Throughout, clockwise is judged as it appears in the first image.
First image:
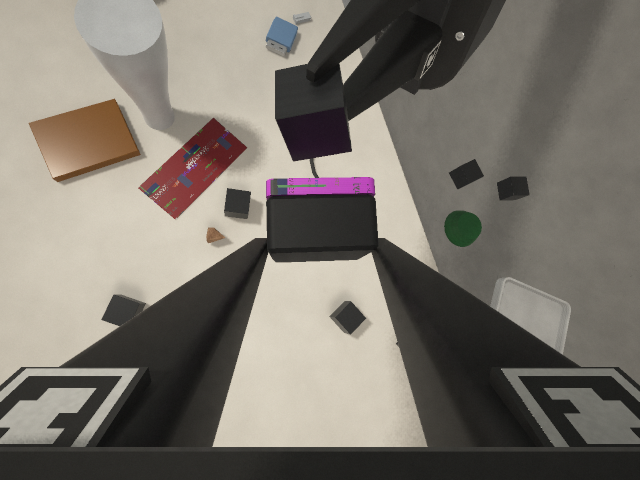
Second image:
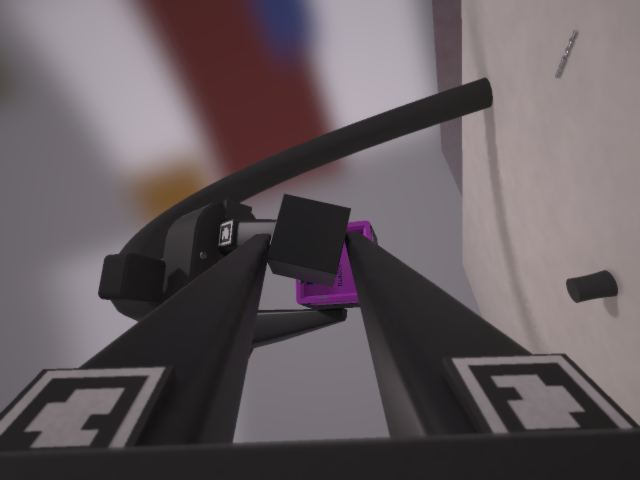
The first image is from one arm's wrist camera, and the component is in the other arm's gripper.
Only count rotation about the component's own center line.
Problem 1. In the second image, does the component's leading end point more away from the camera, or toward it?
away
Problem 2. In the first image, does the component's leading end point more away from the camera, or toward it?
toward
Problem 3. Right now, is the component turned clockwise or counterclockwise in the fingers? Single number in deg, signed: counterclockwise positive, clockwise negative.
+14
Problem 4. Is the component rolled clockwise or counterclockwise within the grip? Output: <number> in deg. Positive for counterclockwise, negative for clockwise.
+14
